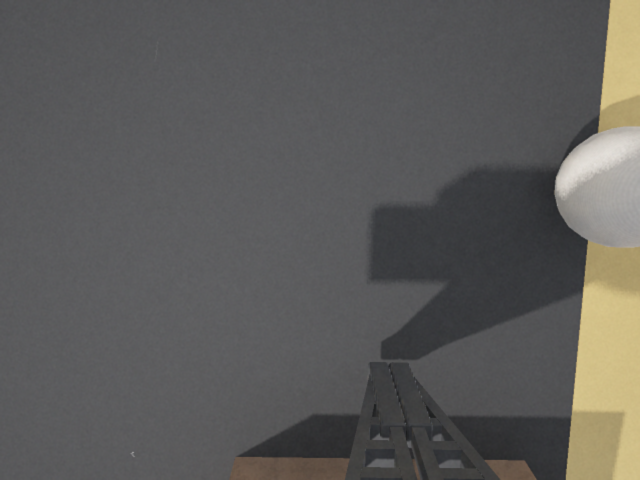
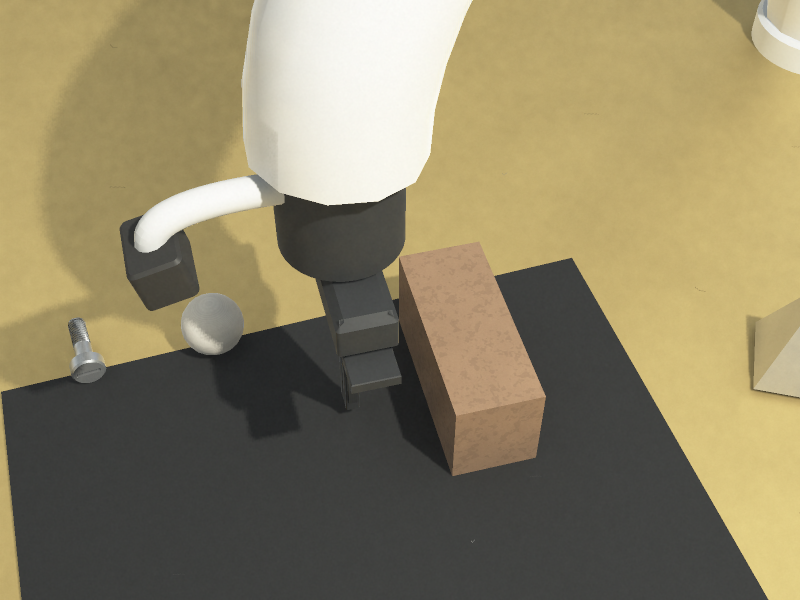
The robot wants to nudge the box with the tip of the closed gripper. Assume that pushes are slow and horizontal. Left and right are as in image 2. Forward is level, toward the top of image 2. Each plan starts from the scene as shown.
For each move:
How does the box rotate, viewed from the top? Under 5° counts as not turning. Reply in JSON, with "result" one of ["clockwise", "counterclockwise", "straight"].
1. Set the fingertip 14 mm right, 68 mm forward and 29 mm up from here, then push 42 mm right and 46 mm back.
{"result": "clockwise"}
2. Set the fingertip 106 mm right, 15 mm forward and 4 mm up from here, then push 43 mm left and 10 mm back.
{"result": "clockwise"}
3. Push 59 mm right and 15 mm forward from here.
{"result": "straight"}
